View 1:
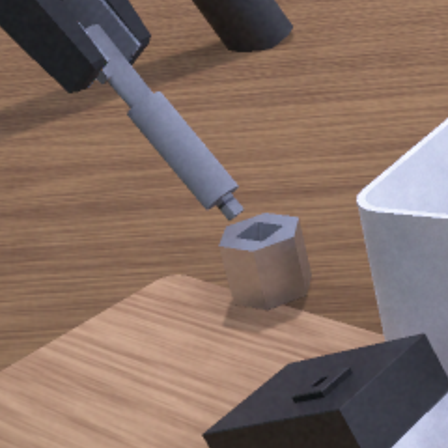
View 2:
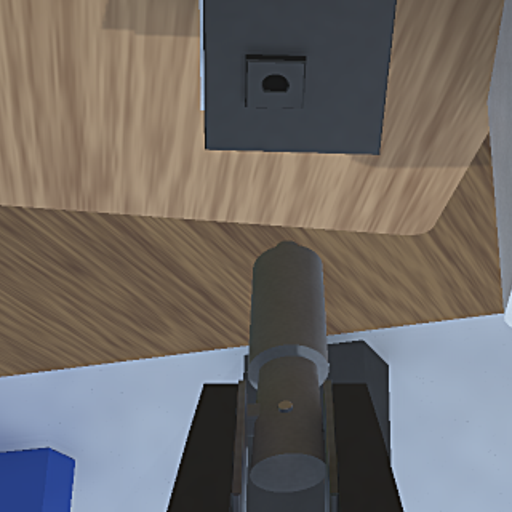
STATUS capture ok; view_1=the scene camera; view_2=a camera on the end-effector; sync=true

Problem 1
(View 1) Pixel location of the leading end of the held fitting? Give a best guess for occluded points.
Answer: (236, 215)
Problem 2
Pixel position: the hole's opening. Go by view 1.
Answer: (320, 381)
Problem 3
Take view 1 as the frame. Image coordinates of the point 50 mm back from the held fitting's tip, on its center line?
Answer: (114, 67)
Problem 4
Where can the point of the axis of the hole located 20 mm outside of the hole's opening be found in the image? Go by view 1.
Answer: (285, 318)
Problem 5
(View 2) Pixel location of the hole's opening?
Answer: (275, 85)
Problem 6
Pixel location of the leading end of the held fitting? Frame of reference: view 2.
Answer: (287, 252)
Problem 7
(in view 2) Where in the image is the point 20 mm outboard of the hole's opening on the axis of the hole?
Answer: (274, 144)
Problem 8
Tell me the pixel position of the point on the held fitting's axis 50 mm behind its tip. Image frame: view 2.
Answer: (288, 419)
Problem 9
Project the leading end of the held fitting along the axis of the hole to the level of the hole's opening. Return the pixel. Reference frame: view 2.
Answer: (287, 85)
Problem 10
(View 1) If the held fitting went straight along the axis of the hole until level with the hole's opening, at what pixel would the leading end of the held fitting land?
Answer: (325, 376)
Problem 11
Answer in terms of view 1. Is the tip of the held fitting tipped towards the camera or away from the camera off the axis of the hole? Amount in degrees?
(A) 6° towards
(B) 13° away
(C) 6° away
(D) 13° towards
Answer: D
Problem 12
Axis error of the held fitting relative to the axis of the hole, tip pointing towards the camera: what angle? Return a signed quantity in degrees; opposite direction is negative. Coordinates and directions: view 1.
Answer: 13
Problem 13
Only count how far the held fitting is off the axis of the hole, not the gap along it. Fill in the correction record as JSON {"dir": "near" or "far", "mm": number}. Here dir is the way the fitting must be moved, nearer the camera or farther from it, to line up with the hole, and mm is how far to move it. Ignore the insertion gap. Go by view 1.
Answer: {"dir": "near", "mm": 1.8}
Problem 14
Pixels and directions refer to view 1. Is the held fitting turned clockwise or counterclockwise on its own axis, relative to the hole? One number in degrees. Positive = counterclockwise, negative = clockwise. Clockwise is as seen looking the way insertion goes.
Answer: 9
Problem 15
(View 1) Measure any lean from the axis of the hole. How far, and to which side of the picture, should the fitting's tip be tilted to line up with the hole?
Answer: 11° to the left
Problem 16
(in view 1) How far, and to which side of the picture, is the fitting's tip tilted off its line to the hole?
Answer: 11° to the right
